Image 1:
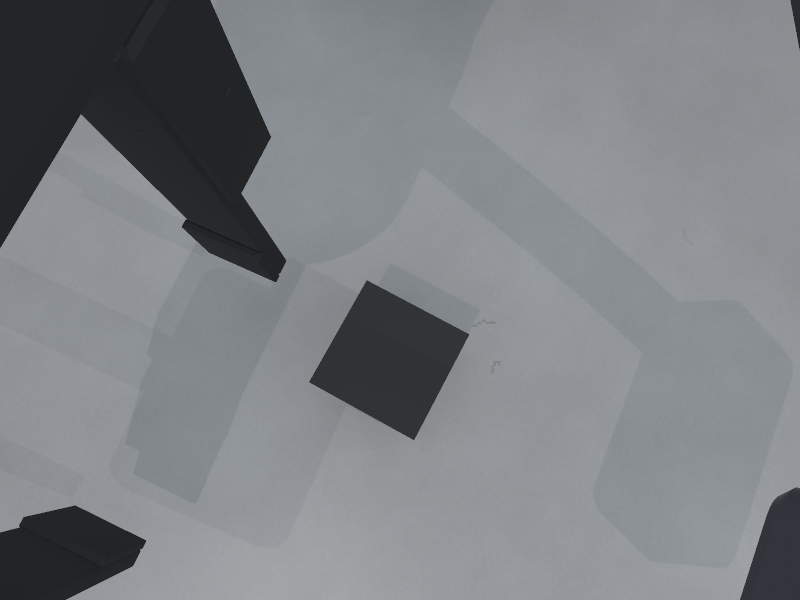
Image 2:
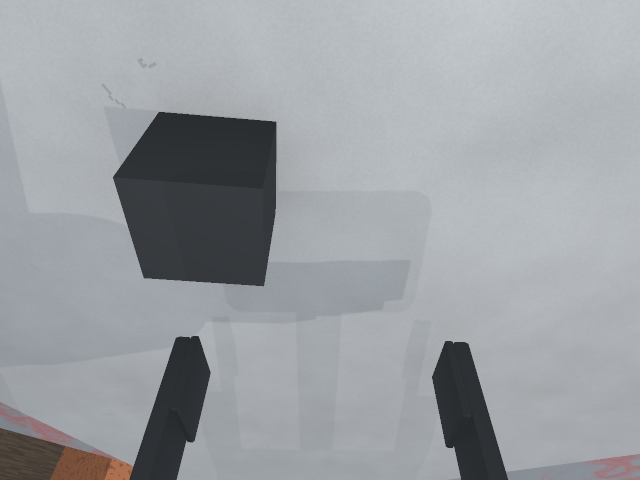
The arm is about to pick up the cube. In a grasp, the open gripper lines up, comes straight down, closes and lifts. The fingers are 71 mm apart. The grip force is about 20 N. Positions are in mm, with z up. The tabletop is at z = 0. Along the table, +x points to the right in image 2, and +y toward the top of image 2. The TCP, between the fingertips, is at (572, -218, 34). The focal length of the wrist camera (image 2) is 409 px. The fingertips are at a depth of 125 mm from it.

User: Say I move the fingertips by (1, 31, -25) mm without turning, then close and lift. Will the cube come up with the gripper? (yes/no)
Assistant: no
